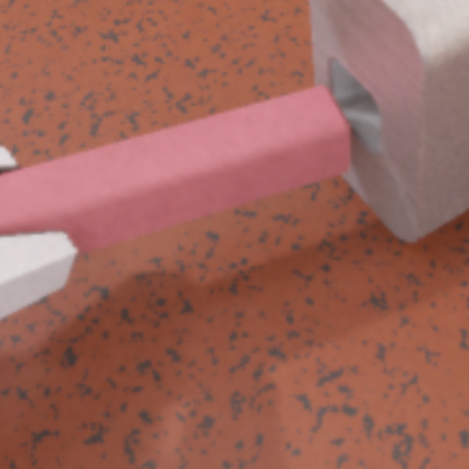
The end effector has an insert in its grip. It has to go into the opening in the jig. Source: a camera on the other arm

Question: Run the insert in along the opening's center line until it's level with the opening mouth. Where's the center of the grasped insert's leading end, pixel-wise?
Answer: (350, 121)
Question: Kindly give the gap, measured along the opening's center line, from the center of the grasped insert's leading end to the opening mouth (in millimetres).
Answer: 3.1 mm
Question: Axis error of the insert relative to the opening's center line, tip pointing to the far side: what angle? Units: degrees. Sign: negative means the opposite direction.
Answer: -6
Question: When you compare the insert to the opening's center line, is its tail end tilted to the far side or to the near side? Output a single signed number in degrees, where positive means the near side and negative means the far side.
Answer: -6
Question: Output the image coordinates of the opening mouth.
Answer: (353, 106)
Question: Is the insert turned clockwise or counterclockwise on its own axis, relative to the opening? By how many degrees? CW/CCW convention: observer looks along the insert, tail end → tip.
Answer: Counterclockwise, 3 deg
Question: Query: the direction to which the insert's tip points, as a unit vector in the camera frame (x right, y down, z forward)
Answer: [0.92, -0.27, 0.27]
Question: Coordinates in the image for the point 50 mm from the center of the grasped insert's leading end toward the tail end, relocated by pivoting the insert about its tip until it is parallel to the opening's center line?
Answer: (134, 238)
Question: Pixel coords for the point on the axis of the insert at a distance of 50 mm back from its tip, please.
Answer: (114, 193)
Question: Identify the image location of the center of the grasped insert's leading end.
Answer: (339, 127)
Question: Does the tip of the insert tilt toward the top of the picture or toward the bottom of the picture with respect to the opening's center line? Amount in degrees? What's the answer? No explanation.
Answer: Down, 12 deg
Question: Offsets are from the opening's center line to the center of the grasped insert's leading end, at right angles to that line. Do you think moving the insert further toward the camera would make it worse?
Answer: No
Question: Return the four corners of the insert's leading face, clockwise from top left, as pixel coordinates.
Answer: (327, 85), (351, 126), (350, 168), (328, 128)
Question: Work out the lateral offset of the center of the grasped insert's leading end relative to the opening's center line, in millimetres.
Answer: 6.1 mm
